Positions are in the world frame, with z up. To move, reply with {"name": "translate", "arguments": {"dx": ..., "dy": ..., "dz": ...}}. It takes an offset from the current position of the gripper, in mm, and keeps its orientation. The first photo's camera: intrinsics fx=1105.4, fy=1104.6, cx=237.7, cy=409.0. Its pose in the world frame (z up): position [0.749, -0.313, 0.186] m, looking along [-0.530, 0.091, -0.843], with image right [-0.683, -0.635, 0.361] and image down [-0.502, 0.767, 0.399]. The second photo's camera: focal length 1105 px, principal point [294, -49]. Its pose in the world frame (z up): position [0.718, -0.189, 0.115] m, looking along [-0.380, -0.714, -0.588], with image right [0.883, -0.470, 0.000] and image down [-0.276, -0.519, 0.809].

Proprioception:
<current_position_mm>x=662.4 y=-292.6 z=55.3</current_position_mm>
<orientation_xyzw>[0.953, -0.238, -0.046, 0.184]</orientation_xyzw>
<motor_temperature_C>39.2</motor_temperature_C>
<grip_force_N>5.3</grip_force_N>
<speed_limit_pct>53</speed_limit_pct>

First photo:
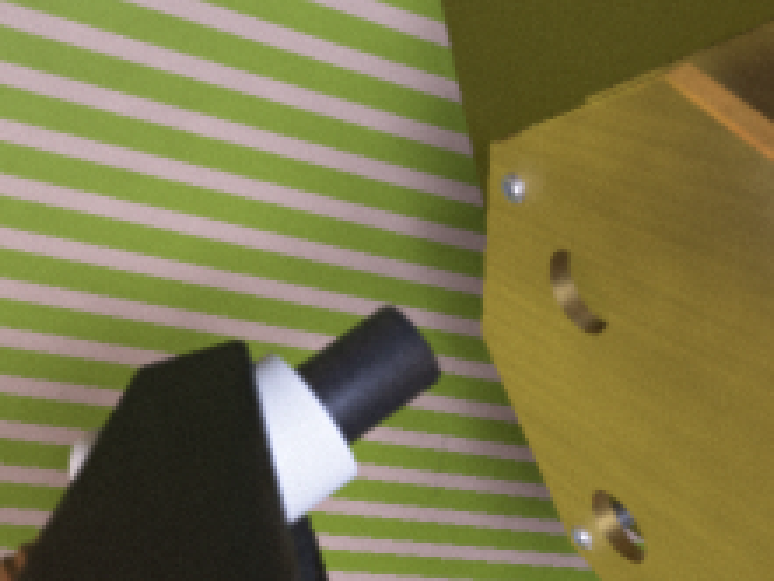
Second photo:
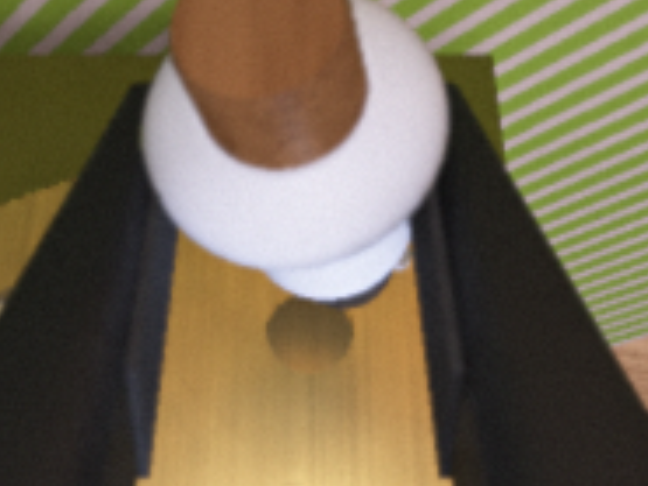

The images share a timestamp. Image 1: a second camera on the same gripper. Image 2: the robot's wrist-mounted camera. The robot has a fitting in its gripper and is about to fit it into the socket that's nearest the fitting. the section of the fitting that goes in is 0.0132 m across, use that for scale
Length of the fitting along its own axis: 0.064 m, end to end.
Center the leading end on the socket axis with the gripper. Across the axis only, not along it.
{"name": "translate", "arguments": {"dx": -4.0, "dy": 2.2, "dz": 0.8}}
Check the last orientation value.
[0.953, -0.238, -0.046, 0.184]
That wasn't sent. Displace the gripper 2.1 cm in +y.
{"name": "translate", "arguments": {"dx": 0.0, "dy": 21.0, "dz": 0.0}}
